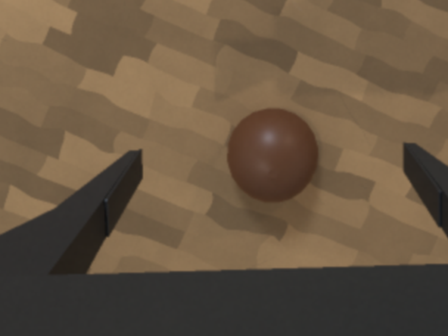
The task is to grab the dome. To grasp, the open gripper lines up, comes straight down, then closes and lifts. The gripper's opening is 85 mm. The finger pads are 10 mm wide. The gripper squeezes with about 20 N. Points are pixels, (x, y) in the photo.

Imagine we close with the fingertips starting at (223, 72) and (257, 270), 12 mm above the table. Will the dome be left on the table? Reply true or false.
true
